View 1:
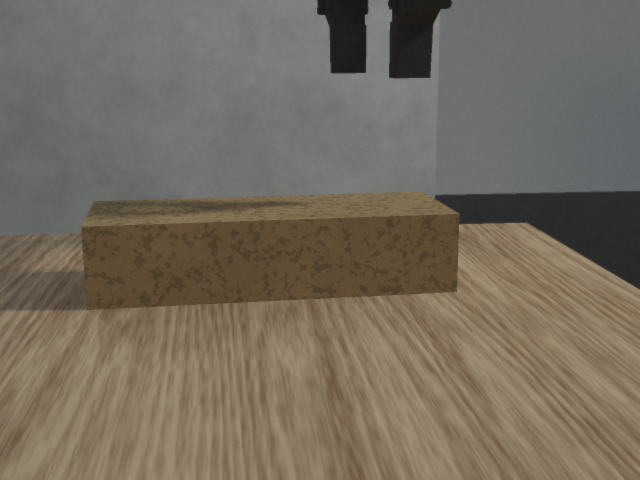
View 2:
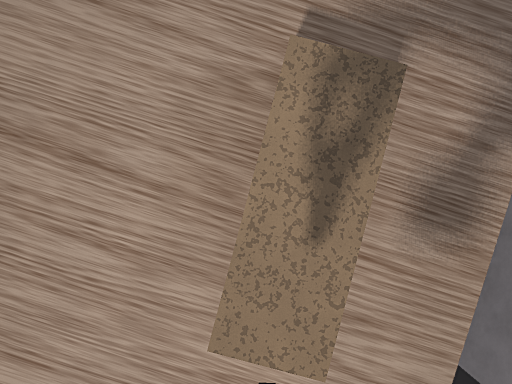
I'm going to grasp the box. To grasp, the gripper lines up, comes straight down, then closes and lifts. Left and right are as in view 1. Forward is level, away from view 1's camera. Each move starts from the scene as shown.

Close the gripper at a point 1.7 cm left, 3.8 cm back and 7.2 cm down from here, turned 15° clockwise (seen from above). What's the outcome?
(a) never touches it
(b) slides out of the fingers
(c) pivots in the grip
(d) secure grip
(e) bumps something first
a

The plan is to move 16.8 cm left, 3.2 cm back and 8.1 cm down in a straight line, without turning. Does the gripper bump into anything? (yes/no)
yes

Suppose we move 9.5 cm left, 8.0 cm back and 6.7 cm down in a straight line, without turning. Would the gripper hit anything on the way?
No
